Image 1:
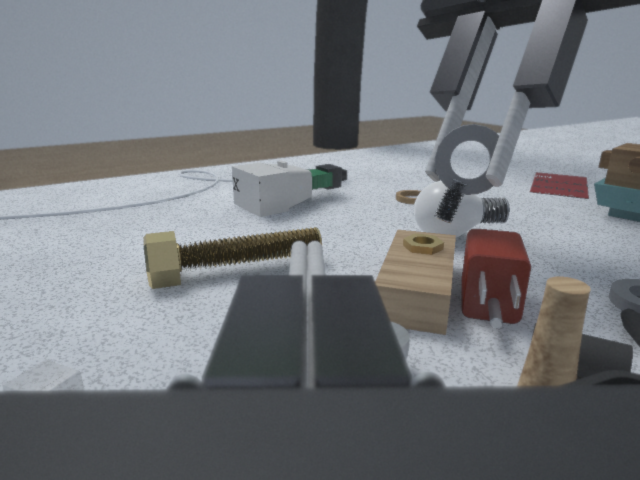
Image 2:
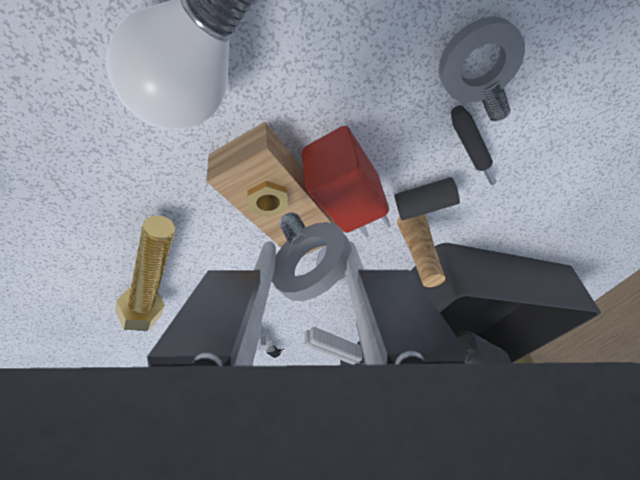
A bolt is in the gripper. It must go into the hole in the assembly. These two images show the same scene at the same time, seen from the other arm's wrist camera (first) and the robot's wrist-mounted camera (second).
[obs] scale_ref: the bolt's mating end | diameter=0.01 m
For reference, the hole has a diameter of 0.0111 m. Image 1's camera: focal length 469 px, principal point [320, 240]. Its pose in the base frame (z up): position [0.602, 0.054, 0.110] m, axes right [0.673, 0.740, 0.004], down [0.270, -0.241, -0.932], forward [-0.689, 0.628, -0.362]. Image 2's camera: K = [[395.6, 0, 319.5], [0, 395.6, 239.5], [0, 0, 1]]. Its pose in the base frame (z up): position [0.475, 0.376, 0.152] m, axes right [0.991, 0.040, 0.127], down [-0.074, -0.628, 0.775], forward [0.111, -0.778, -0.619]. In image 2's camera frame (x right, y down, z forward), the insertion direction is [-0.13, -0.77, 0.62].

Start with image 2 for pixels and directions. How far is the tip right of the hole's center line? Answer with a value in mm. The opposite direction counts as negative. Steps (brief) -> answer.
Tip at [290, 221], hole at [268, 202]
Gap along the axis ≈ 13.3 mm
Pushed straight in, it lands at [287, 200]
Its miss has a component of 19.8 px right
Scale that way ≈ 2.18 px/mm
Offset = 19.8 / 2.18 = 9.1 mm
Answer: 9.1
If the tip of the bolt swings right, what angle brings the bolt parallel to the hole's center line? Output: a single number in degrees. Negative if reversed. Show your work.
Tip at [290, 221]
30 mm back along its center line: [309, 258]
If it were straight, that would be at [296, 278]
The difference has a component of 14.1 px right
At about 2.59 px/mm, that's 14.1 / 2.59 = 5.4 mm
Its tail end leans asin(5.4 / 30) = 10° that way, so its tip points left
Answer: 10
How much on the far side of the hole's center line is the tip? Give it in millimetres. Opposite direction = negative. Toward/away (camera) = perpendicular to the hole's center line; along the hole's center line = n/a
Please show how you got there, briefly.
Image 2: tip at [290, 221], hole at [268, 202]
Image 1: tip at [442, 219], hole at [423, 240]
Let g be the gap along the axis, d the offset away from image 2's camera, and s the offset to the right in image 2
s ≈ 9.1 mm
In image 2 it looks 8.7 mm out along the axis: 0.71 g + 0.7 d - 0.02 s = 8.7
In image 1 it looks 11.0 mm out along the axis: 0.94 g - 0.3 d - 0.19 s = 11.0
Solving: g = 13.3 mm, d = -0.8 mm
Answer: -0.8
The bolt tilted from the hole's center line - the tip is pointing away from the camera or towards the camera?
Away
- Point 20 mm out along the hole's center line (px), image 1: [426, 202]
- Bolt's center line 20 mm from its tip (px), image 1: [460, 181]
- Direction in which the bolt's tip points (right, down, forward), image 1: [-0.36, 0.90, 0.26]
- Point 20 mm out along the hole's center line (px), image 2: [270, 236]
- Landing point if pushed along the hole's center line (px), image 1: [439, 244]
